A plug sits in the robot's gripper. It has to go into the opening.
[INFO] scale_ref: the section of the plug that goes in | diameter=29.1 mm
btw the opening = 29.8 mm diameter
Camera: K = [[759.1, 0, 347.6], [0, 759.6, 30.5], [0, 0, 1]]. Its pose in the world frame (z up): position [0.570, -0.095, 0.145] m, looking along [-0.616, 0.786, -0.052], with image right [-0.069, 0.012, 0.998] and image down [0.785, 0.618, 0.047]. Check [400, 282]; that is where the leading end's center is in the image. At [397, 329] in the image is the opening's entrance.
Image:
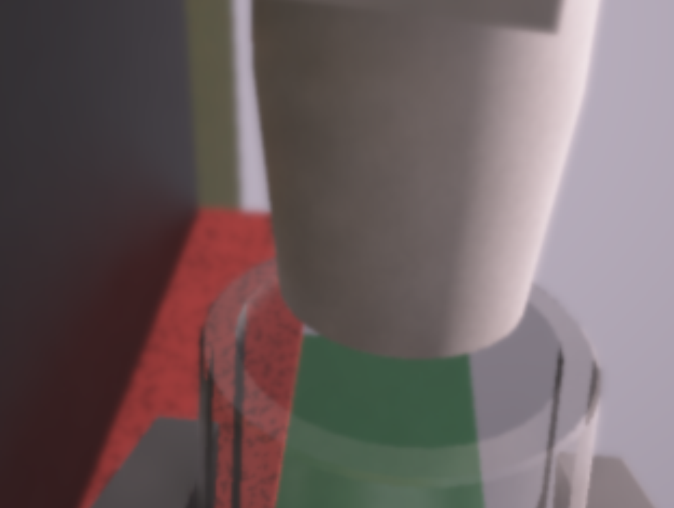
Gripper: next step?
Shift the plug 0.27 cm to the near side. Then push it straight in.

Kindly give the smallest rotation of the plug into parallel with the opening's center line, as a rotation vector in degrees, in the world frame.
[0, 0, 0]

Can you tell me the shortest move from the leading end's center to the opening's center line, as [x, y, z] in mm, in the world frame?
[2.1, -1.7, -0.1]

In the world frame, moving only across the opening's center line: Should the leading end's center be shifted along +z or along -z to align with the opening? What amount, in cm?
0.01 cm -z
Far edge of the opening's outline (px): [403, 252]
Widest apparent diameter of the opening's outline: 328 px
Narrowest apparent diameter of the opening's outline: 193 px
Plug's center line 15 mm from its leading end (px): [411, 132]
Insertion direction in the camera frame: [-0.05, 0.98, 0.20]
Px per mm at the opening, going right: 10.8
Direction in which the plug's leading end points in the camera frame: [-0.05, 0.98, 0.21]
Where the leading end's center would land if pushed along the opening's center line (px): [398, 313]
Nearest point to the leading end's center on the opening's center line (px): [400, 297]
